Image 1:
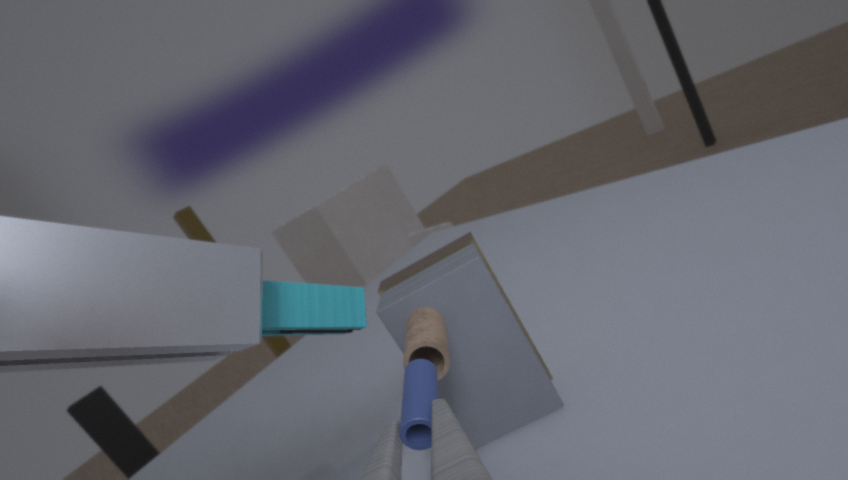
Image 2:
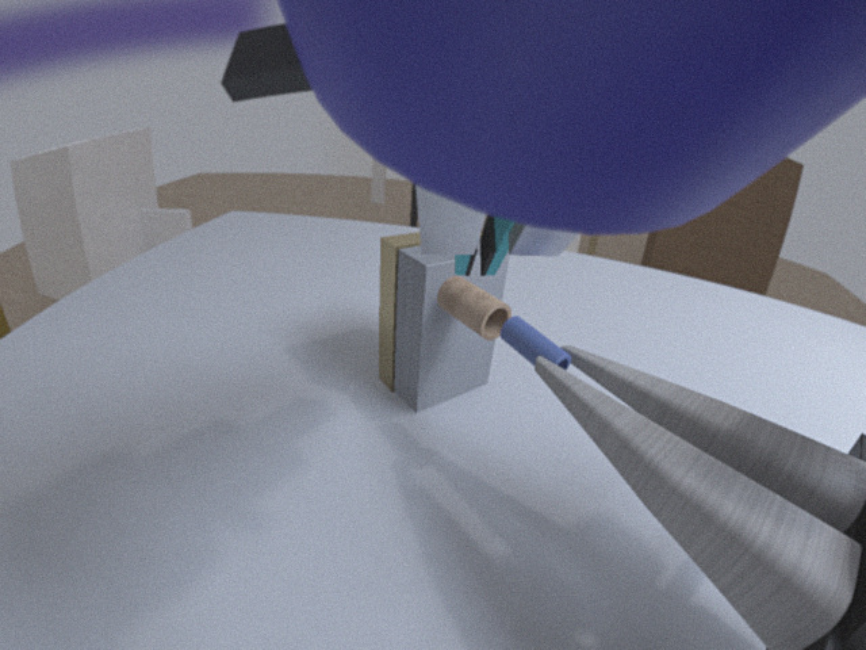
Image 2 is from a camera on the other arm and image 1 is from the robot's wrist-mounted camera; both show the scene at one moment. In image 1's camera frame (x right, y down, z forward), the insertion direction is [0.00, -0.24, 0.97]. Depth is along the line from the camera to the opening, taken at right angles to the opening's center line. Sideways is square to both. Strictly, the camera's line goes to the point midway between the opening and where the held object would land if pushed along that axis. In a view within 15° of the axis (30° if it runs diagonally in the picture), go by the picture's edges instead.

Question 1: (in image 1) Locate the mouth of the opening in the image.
[426, 362]
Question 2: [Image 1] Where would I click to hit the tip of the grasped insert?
[420, 373]
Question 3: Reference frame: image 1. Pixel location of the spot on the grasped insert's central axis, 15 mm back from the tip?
[420, 403]
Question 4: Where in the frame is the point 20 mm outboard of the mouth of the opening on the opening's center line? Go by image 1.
[426, 395]
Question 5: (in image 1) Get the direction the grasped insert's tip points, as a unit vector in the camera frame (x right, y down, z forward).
[0.00, -0.31, 0.95]
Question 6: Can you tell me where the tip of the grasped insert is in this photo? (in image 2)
[511, 328]
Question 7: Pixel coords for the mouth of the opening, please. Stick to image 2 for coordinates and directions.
[496, 322]
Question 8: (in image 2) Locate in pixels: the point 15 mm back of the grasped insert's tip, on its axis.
[536, 348]
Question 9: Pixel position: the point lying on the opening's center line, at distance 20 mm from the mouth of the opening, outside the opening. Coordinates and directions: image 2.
[530, 345]
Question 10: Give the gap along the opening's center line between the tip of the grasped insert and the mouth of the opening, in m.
0.0093
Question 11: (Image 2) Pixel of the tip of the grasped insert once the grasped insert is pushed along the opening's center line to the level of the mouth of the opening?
[495, 318]
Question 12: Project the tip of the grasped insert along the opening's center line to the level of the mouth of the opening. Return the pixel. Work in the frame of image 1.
[421, 359]
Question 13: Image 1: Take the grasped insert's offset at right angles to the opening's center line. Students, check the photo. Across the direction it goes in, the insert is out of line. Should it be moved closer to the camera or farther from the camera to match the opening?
Farther
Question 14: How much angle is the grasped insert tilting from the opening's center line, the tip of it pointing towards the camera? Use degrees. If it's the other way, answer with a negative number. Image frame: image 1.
4
